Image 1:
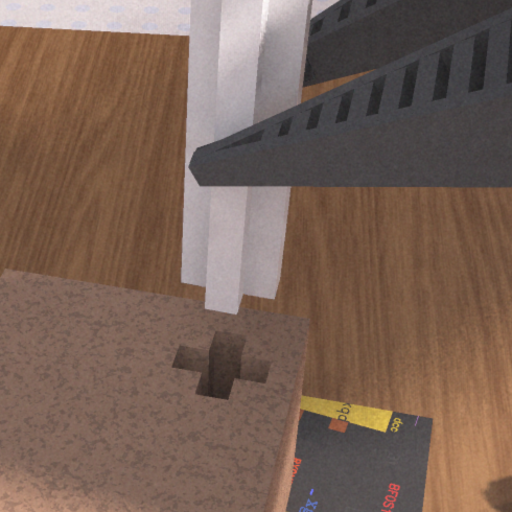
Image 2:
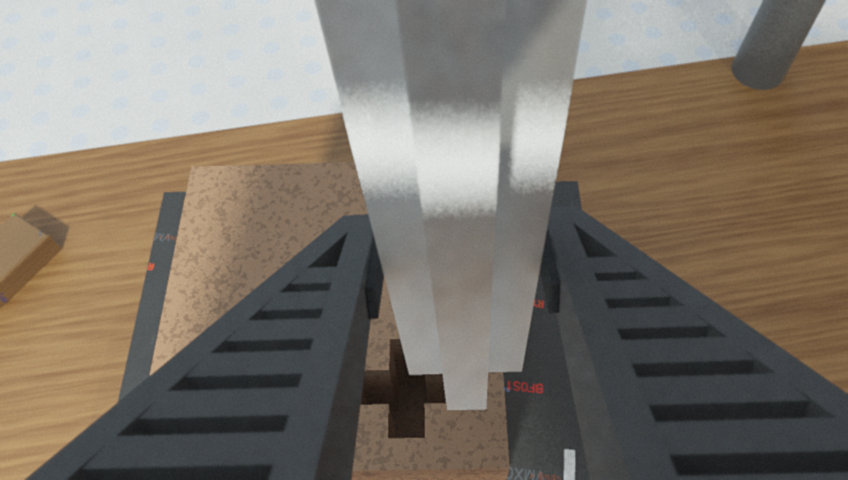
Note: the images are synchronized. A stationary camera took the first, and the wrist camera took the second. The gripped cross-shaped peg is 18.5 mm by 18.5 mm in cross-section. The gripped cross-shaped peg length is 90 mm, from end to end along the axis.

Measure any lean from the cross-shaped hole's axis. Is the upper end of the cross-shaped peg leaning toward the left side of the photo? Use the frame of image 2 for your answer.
Yes
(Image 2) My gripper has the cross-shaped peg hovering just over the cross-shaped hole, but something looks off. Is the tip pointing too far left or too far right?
Too far right.
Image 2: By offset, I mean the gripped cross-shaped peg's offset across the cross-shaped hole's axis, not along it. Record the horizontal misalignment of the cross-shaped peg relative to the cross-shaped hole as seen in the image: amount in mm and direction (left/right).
10.5 mm right
